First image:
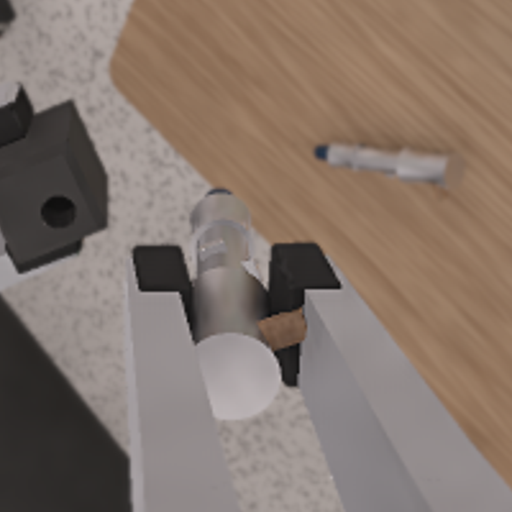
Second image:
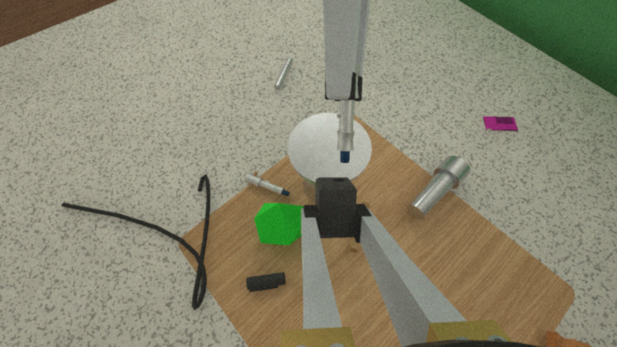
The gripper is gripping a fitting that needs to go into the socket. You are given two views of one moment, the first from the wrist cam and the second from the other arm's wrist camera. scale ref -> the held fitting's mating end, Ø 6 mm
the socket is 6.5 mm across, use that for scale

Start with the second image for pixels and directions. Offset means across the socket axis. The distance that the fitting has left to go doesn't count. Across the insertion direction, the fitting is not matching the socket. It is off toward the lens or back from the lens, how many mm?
Back from the lens, 29.3 mm.

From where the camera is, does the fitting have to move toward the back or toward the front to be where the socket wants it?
front

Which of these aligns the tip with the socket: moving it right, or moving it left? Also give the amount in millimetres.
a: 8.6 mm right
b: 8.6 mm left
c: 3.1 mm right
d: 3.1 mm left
d

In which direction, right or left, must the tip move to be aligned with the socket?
Left

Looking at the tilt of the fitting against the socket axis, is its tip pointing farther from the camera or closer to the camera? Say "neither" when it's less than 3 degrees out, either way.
Farther

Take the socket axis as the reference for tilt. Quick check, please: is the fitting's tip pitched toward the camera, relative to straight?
No

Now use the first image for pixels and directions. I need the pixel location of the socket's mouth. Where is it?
(58, 212)

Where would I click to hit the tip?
(219, 202)

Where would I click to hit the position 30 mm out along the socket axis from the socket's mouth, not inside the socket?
(50, 285)

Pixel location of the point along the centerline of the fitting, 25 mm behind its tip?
(223, 264)

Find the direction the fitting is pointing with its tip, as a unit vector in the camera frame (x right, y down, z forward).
[0.06, -0.33, 0.94]

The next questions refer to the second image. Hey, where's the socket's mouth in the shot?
(338, 179)

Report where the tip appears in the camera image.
(344, 161)

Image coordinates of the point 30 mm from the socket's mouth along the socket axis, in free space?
(340, 123)

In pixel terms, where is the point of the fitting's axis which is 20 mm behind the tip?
(346, 130)

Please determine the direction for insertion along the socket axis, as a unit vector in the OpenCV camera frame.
[-0.01, 0.97, 0.26]

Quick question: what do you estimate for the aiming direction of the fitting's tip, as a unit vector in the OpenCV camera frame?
[0.00, 0.95, 0.33]

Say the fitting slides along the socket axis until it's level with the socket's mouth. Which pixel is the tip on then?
(344, 167)

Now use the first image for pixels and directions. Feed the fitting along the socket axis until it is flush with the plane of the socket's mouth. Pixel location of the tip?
(217, 195)

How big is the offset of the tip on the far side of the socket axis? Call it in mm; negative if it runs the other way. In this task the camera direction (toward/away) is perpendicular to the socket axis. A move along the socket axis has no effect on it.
-1.4

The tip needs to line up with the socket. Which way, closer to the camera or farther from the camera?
Farther

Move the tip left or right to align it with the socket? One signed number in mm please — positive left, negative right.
+29.4
